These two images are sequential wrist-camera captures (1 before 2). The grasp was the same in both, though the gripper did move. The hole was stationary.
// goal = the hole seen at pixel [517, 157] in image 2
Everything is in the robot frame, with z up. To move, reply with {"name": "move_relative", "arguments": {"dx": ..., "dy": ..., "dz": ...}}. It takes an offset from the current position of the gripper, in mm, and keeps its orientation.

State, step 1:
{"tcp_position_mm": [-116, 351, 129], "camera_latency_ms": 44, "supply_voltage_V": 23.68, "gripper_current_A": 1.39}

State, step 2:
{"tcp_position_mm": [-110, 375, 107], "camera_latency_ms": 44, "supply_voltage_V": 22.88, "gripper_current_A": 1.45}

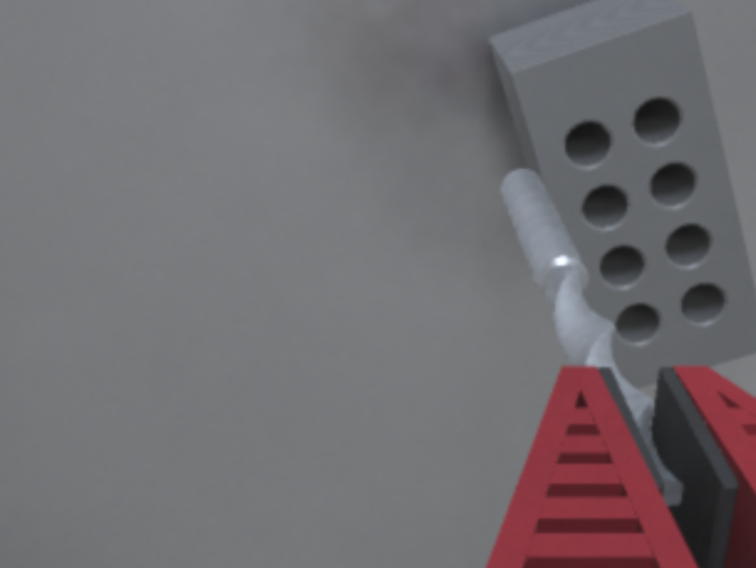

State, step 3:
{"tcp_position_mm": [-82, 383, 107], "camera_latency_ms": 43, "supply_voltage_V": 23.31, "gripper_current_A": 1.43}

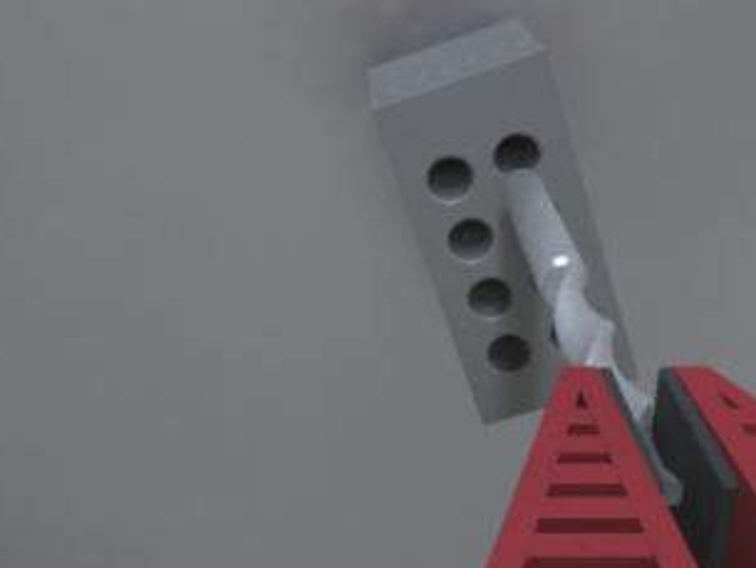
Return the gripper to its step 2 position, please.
{"name": "move_relative", "arguments": {"dx": -28, "dy": -8, "dz": 0}}
